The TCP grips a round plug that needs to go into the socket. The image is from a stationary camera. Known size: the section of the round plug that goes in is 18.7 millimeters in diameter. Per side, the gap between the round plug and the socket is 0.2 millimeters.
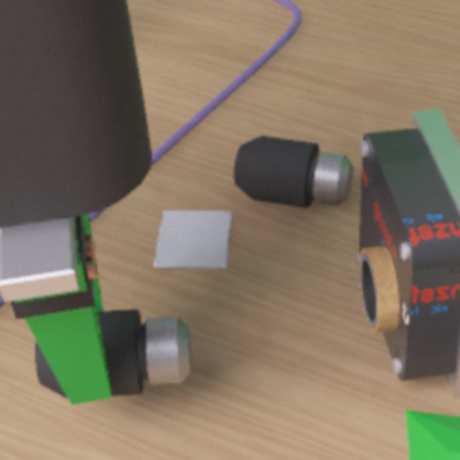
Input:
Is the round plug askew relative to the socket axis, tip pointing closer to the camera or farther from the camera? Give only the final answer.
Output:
Closer
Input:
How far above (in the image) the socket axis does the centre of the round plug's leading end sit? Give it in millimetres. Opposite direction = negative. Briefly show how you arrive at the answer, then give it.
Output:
Tip at (189, 348), socket at (368, 290)
Gap along the axis ≈ 56.3 mm
Pushed straight in, it lands at (383, 323)
Its miss has a component of 34.1 px down in the image
Scale that way ≈ 3.37 px/mm
Offset = 34.1 / 3.37 = 10.1 mm
Answer: -10.1
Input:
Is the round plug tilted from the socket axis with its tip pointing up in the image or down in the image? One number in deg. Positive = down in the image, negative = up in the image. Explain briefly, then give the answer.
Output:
Tip at (189, 348)
30 mm back along its center line: (82, 354)
If it were straight, that would be at (82, 363)
The difference has a component of 8.3 px up in the image
At about 3.59 px/mm, that's 8.3 / 3.59 = 2.3 mm
Its tail end leans asin(2.3 / 30) = 4° that way, so its tip points down in the image
Answer: 4
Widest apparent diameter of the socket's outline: 62 px
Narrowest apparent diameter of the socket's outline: 12 px
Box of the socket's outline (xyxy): [361, 259, 376, 321]
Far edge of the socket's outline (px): (363, 291)
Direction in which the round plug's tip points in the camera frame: [1.00, -0.05, 0.06]
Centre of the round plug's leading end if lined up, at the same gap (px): (183, 314)
